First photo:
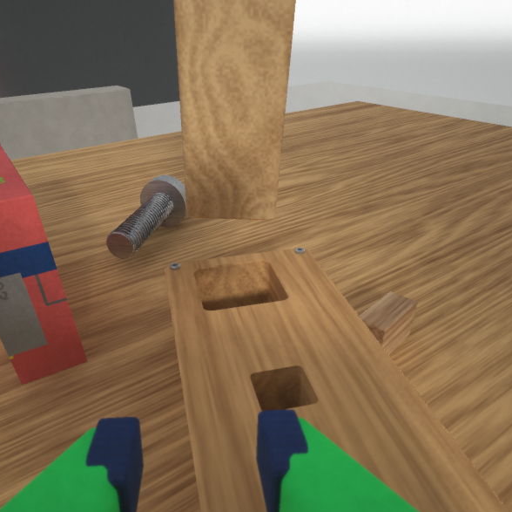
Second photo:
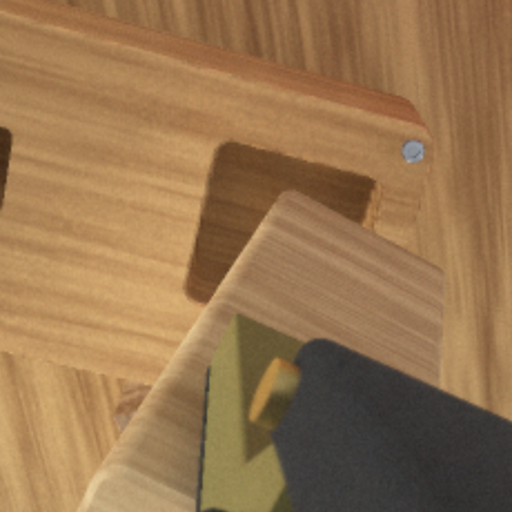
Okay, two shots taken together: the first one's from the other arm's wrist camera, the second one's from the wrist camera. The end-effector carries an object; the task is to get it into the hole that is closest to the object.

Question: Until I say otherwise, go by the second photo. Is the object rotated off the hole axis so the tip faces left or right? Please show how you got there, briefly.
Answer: Tip at (326, 305)
10 mm back along its center line: (320, 323)
If it were straight, that would be at (327, 323)
The difference has a component of 7.6 px left
At about 5.28 px/mm, that's 7.6 / 5.28 = 1.4 mm
Its tail end leans asin(1.4 / 10) = 8° that way, so its tip points right
So: Right
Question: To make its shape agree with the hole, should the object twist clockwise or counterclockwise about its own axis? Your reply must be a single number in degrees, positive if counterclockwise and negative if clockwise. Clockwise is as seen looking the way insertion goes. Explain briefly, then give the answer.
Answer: Across its tip, its midline runs from (249, 265) to (402, 345)
Matched to the hole, that would run from (243, 281) to (409, 330)
So it's rolled about 12° clockwise
So: +12
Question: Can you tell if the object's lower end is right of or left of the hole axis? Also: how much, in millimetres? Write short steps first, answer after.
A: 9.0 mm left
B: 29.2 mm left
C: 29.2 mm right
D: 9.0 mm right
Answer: Tip at (326, 305), hole at (282, 242)
Gap along the axis ≈ 36.6 mm
Pushed straight in, it lands at (322, 252)
Its miss has a component of 39.2 px right
Scale that way ≈ 4.37 px/mm
Offset = 39.2 / 4.37 = 9.0 mm
So: D
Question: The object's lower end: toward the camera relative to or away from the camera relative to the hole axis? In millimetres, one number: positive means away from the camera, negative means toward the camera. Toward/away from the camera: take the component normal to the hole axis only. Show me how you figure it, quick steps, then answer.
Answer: The second photo: tip at (326, 305), hole at (282, 242)
The first photo: tip at (231, 198), hole at (238, 282)
Let g be the gap along the axis, d the offset away from the second photo's camera, and s the offset to the right in the second photo
s ≈ 9.0 mm
In the second photo it looks 12.1 mm out along the axis: 0.28 g + 0.96 d - 0.06 s = 12.1
In the first photo it looks 36.2 mm out along the axis: 0.86 g + 0.23 d + 0.45 s = 36.2
Solving: g = 36.7 mm, d = 2.5 mm
So: +2.5
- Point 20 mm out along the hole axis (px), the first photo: (237, 243)
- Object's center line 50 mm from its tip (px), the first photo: (233, 65)
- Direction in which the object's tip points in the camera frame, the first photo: [-0.05, 0.71, 0.70]
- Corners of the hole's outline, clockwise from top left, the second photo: (218, 138), (387, 182), (341, 338), (182, 299)
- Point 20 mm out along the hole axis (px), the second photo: (281, 268)
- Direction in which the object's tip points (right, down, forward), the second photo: [0.11, -0.41, 0.90]
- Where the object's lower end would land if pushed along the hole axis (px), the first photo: (235, 273)
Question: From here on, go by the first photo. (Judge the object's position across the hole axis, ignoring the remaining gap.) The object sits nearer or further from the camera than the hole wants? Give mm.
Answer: Further, 9.2 mm.
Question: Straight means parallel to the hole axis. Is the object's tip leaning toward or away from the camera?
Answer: It's leaning away from the camera.
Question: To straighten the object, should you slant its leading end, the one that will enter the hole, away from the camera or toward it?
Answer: toward
